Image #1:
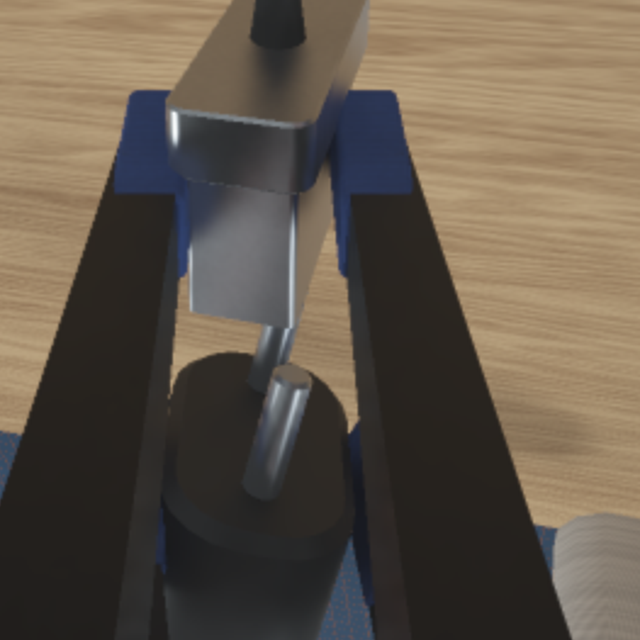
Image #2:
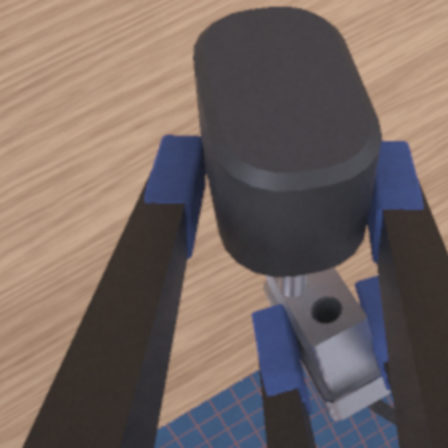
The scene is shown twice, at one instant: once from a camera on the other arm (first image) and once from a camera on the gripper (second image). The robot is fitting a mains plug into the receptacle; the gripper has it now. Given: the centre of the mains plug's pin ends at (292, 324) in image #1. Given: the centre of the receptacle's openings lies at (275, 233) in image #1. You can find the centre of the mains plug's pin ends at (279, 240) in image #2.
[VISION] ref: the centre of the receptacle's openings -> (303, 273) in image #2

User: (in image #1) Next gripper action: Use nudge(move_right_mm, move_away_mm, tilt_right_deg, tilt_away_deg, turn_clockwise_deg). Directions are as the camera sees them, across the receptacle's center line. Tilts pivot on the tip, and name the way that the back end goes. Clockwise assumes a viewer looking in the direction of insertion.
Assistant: nudge(-2.1, 1.0, 12, 8, -12)
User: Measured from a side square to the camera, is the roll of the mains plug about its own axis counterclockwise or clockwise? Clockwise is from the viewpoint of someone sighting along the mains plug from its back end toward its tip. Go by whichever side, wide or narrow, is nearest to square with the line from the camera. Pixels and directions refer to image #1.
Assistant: clockwise
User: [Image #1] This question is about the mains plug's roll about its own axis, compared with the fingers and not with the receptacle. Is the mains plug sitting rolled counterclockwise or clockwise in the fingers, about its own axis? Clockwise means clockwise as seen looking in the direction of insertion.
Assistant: counterclockwise
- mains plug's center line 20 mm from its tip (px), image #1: (253, 464)
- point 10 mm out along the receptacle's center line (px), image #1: (274, 304)
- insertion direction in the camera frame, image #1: [0.00, -0.88, -0.48]
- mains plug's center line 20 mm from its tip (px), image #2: (281, 167)
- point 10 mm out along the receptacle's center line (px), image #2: (292, 239)
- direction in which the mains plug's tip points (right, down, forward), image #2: [-0.02, 0.68, 0.74]
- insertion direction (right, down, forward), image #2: [0.22, 0.73, 0.65]
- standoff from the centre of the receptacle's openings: 12.0 mm
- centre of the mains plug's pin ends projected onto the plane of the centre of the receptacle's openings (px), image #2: (294, 281)
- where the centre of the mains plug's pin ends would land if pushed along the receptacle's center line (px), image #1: (294, 239)
